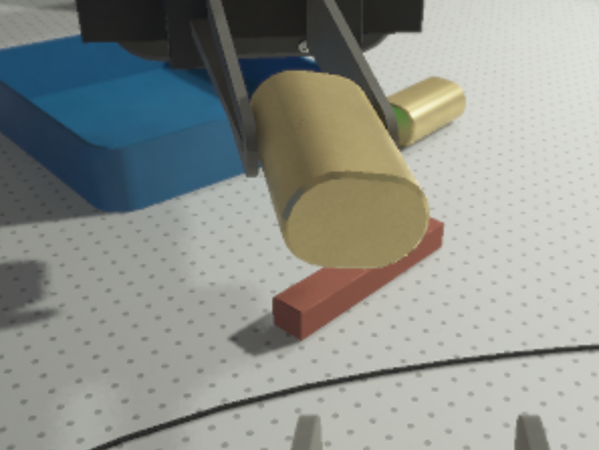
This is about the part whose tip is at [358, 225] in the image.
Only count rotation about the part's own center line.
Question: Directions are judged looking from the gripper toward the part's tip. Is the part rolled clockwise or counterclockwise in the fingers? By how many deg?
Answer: Counterclockwise, 10.4°
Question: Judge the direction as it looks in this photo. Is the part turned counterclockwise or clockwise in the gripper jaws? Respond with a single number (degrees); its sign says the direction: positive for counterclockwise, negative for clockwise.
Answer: -10.4
